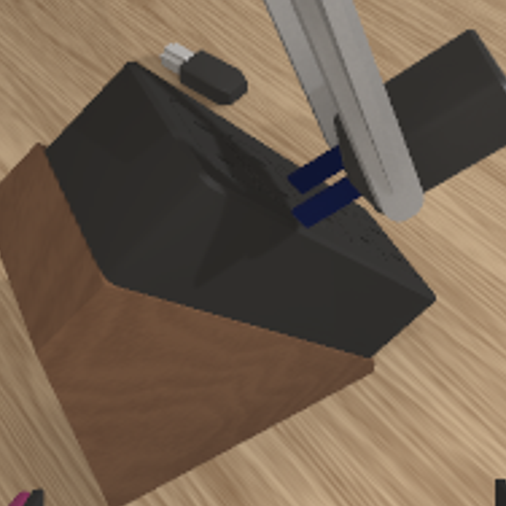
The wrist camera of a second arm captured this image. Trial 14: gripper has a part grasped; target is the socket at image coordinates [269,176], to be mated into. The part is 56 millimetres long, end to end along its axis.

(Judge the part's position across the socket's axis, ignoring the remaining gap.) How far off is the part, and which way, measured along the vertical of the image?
9.3 mm toward the bottom

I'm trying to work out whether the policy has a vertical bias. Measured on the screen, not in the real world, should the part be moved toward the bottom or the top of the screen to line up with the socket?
Top

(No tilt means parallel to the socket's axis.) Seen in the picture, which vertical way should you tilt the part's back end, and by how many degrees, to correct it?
Up, 11°

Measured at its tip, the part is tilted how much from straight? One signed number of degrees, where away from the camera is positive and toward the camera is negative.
+8°

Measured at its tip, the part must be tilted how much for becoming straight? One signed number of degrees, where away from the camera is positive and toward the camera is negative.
-8°

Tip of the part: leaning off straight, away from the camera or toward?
Away

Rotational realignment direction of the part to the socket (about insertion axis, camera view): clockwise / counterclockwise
counterclockwise

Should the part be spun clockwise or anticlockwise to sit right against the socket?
anticlockwise

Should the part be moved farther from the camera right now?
Yes

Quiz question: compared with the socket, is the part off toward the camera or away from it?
Toward it

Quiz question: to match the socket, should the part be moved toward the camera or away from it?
Away from it
